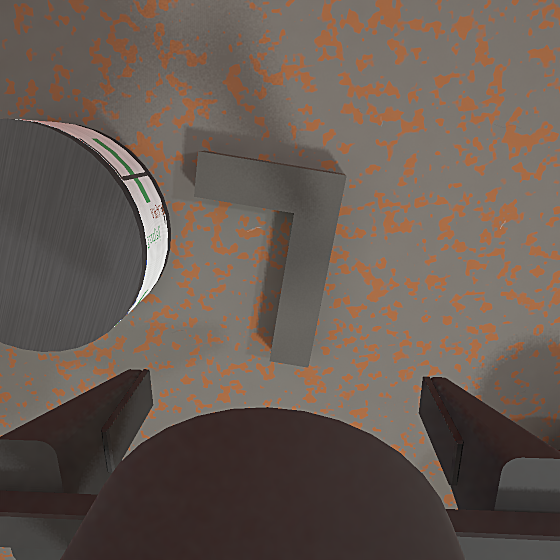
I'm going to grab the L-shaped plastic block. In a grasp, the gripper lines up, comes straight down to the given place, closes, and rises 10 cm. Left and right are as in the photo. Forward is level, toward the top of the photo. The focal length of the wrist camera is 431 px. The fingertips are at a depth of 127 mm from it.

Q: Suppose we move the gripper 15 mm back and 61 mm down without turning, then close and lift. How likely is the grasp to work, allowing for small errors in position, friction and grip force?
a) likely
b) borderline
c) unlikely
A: b
